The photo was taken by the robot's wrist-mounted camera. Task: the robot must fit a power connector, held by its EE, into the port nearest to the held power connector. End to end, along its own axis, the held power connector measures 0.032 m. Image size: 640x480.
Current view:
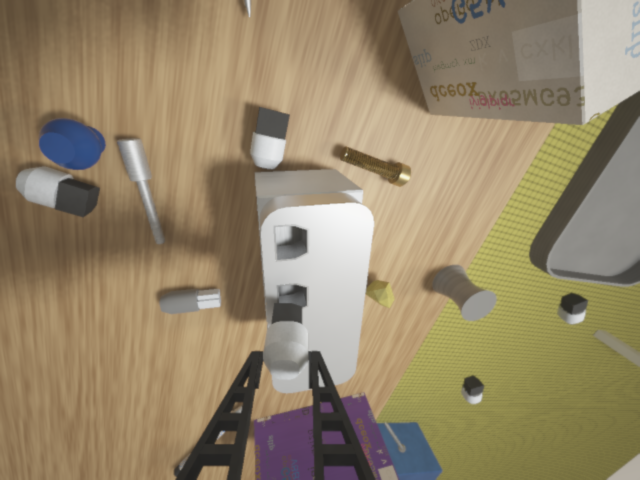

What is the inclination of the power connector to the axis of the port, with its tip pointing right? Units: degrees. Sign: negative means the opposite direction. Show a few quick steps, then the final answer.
Tip at [288, 315]
30 mm back along its center line: [285, 365]
If it were straight, that would be at [298, 365]
The difference has a component of 13.1 px left
At about 2.4 px/mm, that's 13.1 / 2.4 = 5.5 mm
Its rear end leans asin(5.5 / 30) = 11° that way, so its tip points right
Answer: +11
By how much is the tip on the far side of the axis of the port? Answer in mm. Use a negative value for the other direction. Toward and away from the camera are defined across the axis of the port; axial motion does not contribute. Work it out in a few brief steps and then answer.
Tip at [288, 315], port at [293, 298]
Gap along the axis ≈ 3.4 mm
Pushed straight in, it lands at [288, 310]
Its miss has a component of 10.9 px farther from the camera
Scale that way ≈ 1.48 px/mm
Offset = 10.9 / 1.48 = 7.4 mm
Answer: +7.4
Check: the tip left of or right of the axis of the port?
left
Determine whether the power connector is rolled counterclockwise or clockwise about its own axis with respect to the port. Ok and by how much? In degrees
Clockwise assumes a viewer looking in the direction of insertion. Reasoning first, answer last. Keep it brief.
Across its tip, its midline runs from [275, 315] to [302, 315]
Matched to the port, that would run from [275, 315] to [302, 315]
So it's rolled about 0°
Answer: 0 degrees
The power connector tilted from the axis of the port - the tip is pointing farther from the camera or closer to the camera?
farther
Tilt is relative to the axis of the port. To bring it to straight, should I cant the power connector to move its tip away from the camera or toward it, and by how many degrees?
Tip toward the camera, 2°
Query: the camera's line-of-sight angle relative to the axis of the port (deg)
40 degrees
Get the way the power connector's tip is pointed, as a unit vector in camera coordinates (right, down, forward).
[0.00, -0.43, 0.90]
